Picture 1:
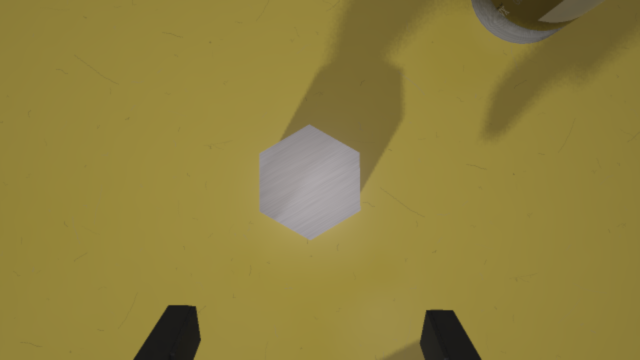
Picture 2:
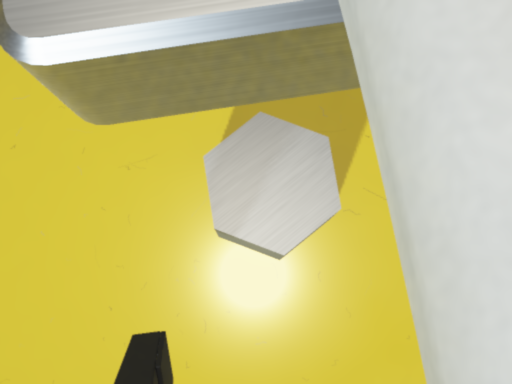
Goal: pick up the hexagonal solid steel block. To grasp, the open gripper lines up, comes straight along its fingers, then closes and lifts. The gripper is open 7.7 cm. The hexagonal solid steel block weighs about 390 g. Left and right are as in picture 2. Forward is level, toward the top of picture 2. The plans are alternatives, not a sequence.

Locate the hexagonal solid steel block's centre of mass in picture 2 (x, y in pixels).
(270, 189)

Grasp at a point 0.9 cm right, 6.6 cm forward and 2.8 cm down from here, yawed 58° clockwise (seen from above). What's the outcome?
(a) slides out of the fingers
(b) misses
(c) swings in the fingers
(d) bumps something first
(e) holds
a

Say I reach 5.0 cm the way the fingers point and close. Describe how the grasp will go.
A finger catches its edge, and pushes it aside.

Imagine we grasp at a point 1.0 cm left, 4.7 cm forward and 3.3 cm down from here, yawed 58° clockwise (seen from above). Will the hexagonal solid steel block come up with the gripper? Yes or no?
Yes

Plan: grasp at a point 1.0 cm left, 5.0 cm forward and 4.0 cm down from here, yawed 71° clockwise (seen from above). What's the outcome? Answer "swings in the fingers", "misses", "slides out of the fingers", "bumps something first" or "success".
success

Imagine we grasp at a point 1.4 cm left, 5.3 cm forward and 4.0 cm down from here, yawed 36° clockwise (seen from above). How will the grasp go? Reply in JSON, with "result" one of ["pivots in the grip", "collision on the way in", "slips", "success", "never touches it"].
{"result": "success"}

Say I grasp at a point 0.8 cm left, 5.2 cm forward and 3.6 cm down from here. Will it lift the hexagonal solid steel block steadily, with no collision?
Yes.
